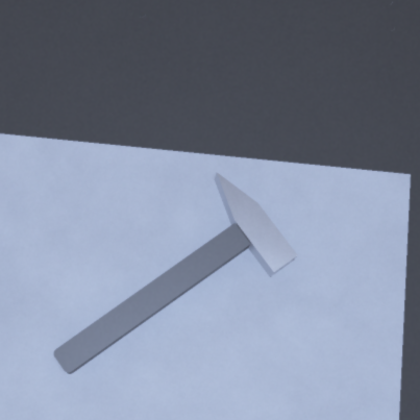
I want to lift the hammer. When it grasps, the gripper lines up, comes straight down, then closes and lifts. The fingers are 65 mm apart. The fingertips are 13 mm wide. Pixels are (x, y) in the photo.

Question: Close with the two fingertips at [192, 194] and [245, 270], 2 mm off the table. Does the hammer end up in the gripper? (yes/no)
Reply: yes
